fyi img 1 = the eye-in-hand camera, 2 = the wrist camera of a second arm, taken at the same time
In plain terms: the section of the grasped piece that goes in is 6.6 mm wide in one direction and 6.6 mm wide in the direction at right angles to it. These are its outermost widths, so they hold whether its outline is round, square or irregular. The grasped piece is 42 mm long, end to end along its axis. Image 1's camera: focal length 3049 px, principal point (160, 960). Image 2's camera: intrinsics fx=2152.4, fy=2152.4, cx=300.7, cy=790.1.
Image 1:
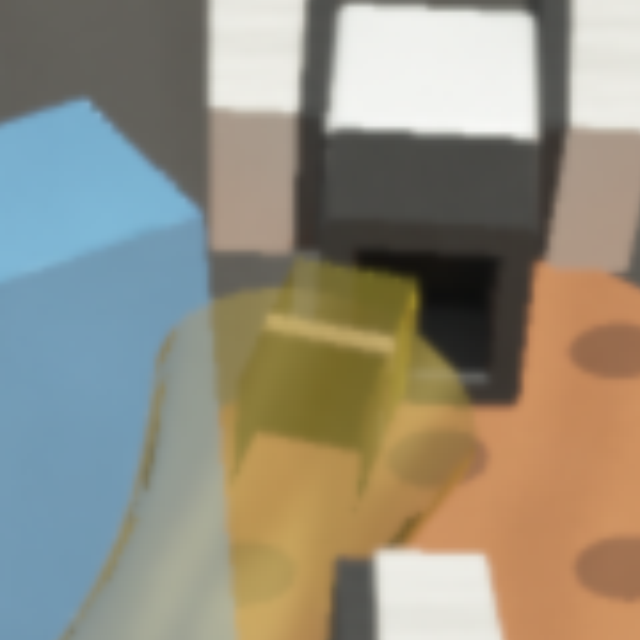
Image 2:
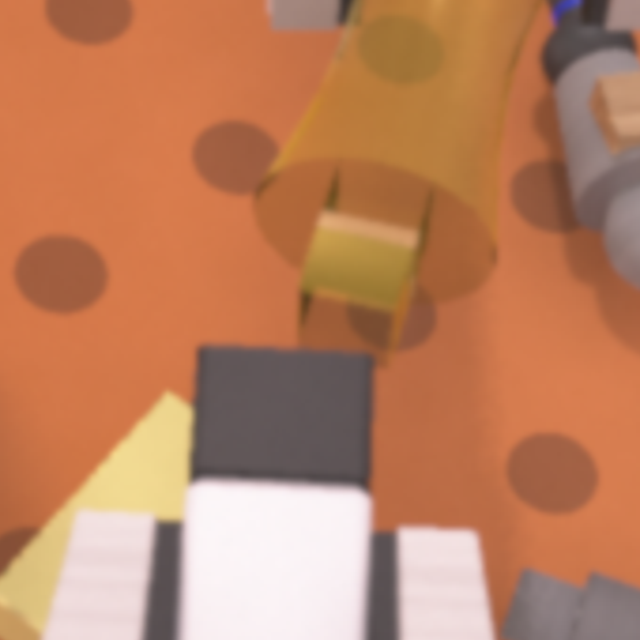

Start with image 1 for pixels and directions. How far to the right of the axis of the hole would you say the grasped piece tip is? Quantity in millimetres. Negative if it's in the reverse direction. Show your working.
Leading end at (353, 320), hole at (422, 315)
Gap along the axis ≈ 4.1 mm
Pushed straight in, it lands at (355, 277)
Its miss has a component of 68.7 px to the left
Scale that way ≈ 18.49 px/mm
Offset = 68.7 / 18.49 = 3.7 mm
So: -3.7

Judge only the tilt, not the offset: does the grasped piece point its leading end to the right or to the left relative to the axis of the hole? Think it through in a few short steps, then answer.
Leading end at (353, 320)
20 mm back along its center line: (251, 550)
If it were straight, that would be at (339, 553)
The difference has a component of 88.1 px to the left
At about 20.58 px/mm, that's 88.1 / 20.58 = 4.3 mm
Its rear end leans asin(4.3 / 20) = 12° that way, so its leading end points to the right
So: Right

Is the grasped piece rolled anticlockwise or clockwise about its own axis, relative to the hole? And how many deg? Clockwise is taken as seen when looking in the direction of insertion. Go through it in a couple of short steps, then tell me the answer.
Across its leading end, its midline runs from (293, 308) to (413, 332)
Matched to the hole, that would run from (293, 309) to (413, 331)
So it's rolled about 1° clockwise
So: 1° clockwise

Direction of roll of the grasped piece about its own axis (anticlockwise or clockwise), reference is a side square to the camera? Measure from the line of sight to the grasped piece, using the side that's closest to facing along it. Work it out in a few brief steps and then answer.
Across its leading end, its midline runs from (293, 308) to (413, 332)
Square to the camera, that would run from (296, 294) to (409, 345)
So it's rolled about 16° anticlockwise
So: Anticlockwise

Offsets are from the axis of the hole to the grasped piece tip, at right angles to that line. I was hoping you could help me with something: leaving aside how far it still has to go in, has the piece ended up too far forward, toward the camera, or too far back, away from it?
forward

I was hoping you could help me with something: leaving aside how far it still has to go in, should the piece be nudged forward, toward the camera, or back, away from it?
back

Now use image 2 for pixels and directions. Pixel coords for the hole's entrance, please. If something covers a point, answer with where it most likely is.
(283, 397)

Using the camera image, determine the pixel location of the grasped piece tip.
(344, 331)

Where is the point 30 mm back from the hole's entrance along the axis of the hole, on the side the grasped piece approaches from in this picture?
(302, 45)

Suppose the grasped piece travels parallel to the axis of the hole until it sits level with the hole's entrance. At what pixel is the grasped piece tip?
(342, 382)

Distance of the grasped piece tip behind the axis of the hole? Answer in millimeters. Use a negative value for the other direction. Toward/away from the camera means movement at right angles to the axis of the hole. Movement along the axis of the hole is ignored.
-2.1

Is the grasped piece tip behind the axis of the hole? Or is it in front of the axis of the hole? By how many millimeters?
2.1 mm in front

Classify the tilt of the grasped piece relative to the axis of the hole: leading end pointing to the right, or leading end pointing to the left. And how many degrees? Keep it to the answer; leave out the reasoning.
12° left
